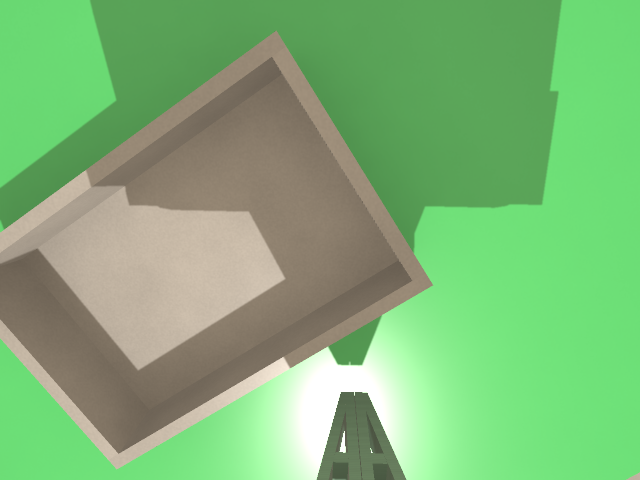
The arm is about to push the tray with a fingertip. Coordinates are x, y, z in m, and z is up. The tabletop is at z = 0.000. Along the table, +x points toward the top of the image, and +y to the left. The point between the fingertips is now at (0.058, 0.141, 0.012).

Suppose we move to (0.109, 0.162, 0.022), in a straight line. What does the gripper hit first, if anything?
The tray

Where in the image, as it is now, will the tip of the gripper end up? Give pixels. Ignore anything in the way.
(279, 250)

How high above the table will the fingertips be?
0.022 m
